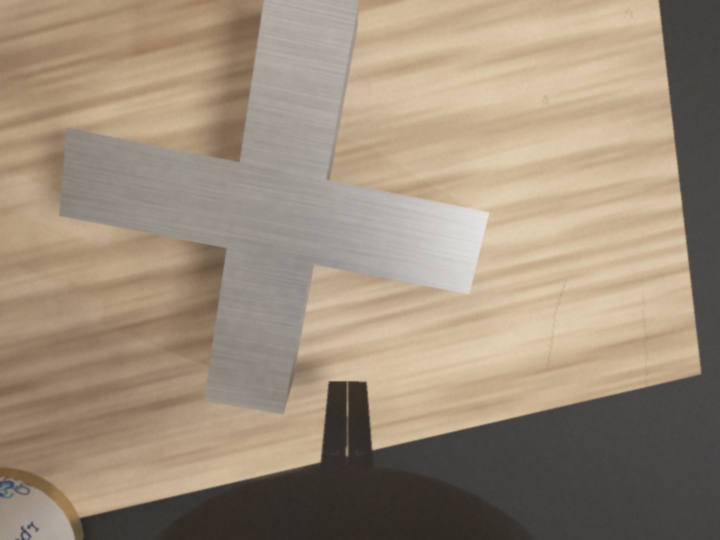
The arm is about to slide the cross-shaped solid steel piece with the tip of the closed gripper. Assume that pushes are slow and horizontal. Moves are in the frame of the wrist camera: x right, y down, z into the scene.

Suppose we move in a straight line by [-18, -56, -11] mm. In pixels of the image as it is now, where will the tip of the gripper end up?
[285, 210]

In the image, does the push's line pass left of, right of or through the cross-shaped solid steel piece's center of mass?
Through it

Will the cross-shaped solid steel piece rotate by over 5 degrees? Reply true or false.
false

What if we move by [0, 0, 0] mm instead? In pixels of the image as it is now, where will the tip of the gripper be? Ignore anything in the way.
[347, 394]

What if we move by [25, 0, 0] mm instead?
[426, 395]

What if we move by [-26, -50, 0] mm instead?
[265, 235]

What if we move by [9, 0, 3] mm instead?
[376, 393]
